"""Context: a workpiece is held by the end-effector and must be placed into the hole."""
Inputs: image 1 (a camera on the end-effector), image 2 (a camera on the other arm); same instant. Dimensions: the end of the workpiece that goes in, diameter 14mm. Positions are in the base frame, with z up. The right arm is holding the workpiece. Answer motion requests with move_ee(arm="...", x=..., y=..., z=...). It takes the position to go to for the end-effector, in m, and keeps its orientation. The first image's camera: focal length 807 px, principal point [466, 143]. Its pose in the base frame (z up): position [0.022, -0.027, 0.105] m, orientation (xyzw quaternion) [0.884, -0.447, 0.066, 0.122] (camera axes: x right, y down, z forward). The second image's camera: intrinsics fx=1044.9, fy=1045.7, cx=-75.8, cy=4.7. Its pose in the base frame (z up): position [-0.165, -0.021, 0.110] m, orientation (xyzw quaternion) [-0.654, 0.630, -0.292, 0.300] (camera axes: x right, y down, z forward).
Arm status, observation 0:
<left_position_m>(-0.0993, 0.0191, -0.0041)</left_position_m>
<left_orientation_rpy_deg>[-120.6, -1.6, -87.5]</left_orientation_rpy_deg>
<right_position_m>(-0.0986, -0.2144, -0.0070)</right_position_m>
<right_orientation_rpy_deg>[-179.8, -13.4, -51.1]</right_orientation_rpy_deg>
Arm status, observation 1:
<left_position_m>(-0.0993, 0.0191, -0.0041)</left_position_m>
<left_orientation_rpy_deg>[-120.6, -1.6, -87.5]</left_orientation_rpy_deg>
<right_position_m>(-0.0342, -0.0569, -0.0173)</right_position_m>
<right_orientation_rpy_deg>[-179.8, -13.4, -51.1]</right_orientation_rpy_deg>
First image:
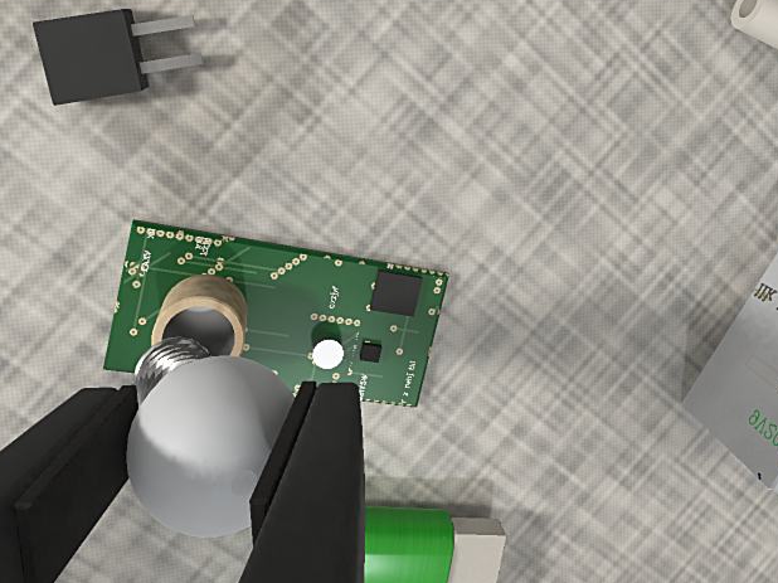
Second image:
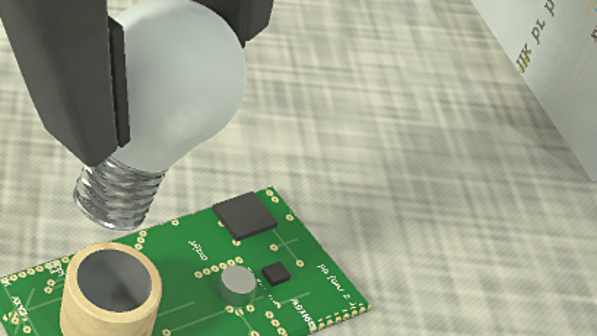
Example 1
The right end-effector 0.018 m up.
move_ee(arm="right", x=-0.0342, y=-0.0569, z=0.0007)
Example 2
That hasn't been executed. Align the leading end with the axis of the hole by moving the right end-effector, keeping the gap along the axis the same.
move_ee(arm="right", x=-0.0349, y=-0.0607, z=-0.0173)
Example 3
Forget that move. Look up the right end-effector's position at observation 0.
(-0.0986, -0.2144, -0.0070)
